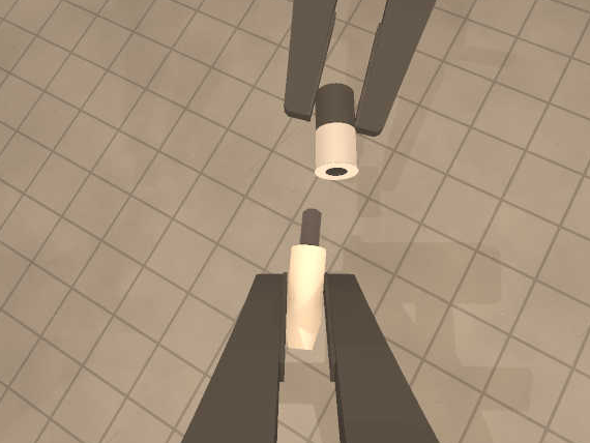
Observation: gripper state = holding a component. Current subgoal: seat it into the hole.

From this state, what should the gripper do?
Swing the component's tail end 5 deg to the right, pivoting on its tip. Move the component 7 mm to the right and 4 mm toward the viewer. Then push it straight in.
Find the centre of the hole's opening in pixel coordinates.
(336, 171)
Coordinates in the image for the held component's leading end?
(312, 210)
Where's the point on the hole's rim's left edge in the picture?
(325, 172)
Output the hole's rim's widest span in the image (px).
22 px
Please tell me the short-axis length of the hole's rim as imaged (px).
8 px
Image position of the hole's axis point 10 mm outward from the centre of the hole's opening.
(337, 206)
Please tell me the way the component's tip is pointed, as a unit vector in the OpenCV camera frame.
[0.10, -0.95, 0.29]
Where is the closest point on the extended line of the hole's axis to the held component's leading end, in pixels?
(337, 205)
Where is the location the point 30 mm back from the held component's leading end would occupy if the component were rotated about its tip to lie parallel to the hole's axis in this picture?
(313, 321)
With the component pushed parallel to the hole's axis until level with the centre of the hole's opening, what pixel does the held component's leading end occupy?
(312, 177)
